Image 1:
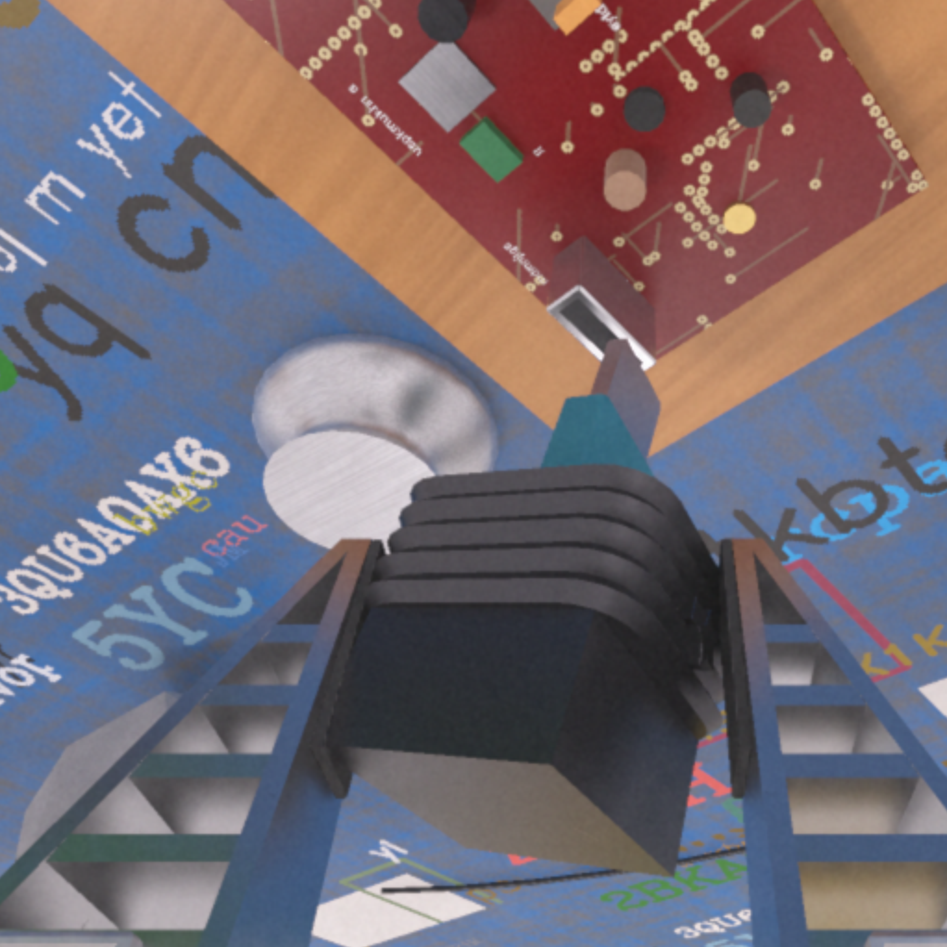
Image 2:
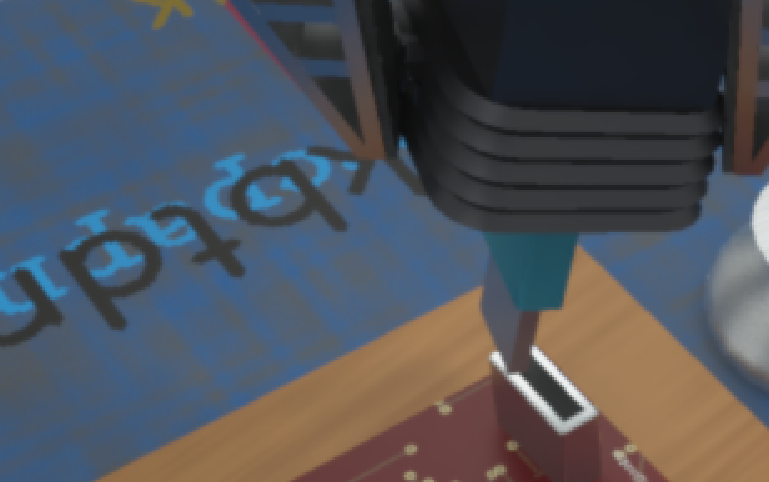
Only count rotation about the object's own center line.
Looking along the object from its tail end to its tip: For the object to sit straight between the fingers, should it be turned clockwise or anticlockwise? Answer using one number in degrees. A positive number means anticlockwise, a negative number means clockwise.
-22

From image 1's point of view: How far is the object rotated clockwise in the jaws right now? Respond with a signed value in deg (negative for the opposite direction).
-22

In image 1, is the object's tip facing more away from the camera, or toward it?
away
